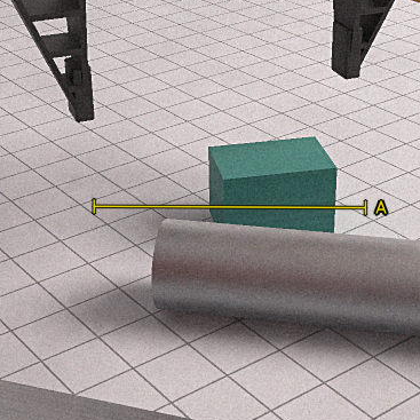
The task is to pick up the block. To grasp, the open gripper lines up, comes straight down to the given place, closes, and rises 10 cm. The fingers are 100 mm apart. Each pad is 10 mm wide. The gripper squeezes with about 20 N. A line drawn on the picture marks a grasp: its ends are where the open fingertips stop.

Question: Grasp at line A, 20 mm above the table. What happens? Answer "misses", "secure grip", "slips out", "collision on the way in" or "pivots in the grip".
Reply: slips out
